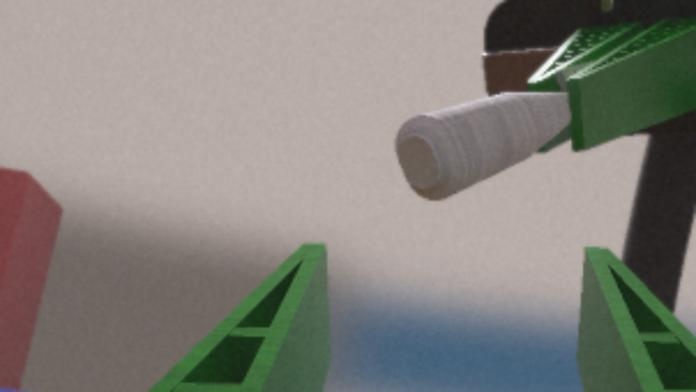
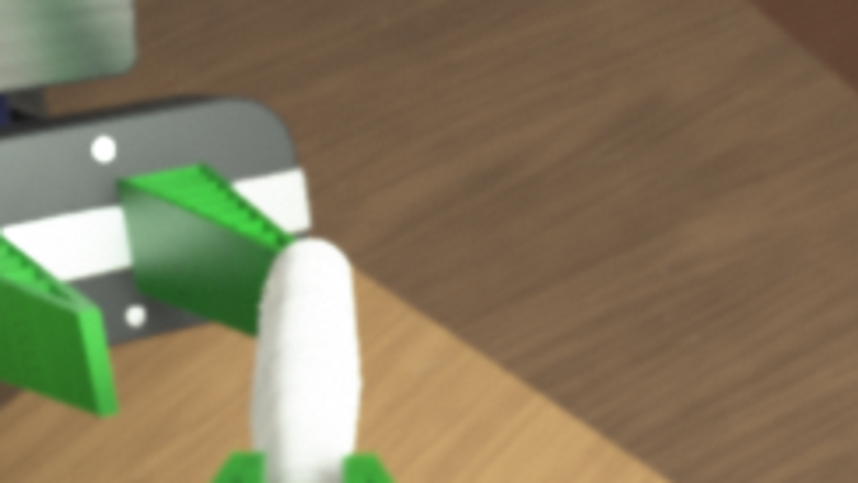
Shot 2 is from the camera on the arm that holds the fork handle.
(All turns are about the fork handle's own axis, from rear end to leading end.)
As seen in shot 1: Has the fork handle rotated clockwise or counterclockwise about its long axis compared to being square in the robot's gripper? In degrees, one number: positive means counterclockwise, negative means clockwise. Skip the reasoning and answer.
18
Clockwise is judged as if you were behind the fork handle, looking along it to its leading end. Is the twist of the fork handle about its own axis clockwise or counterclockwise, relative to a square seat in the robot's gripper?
Clockwise
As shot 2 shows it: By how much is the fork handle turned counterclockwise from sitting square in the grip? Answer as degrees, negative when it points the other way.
-18
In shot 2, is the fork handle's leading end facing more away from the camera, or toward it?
Away
